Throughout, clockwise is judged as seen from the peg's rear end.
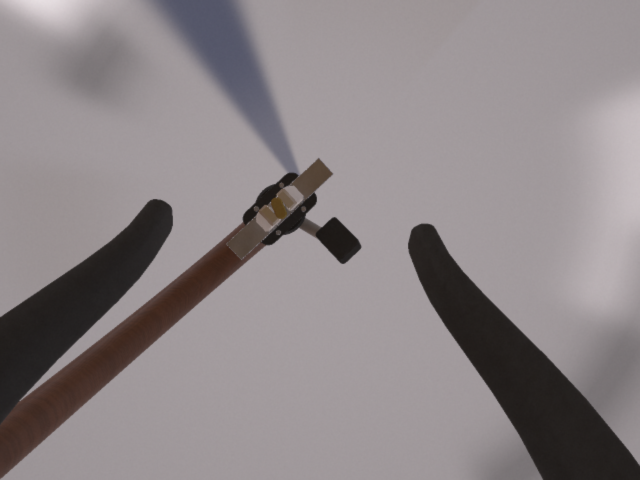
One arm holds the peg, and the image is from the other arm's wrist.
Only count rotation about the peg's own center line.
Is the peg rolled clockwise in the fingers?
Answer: no
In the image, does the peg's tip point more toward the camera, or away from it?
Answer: toward
